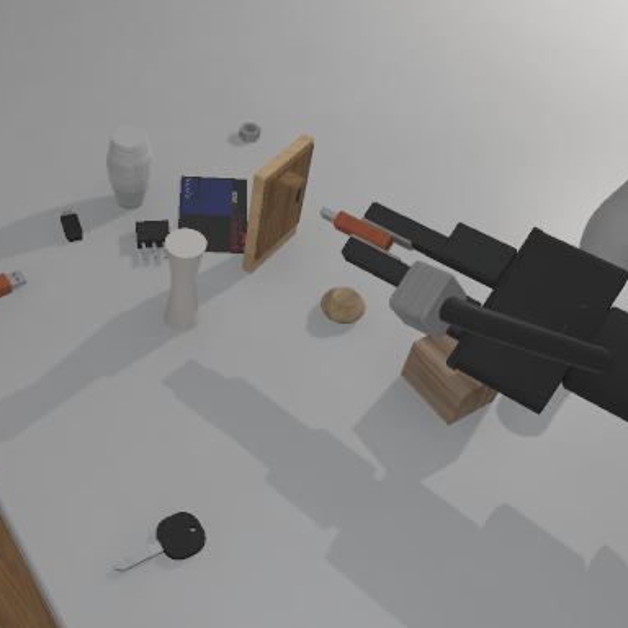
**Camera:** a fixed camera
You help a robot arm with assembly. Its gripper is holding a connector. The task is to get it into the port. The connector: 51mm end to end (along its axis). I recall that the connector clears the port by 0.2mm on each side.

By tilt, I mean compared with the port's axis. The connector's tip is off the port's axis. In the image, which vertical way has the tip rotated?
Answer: Down

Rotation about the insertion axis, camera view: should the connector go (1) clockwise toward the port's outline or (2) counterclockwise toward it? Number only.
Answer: 1

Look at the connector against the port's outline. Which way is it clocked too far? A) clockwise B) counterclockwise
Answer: B
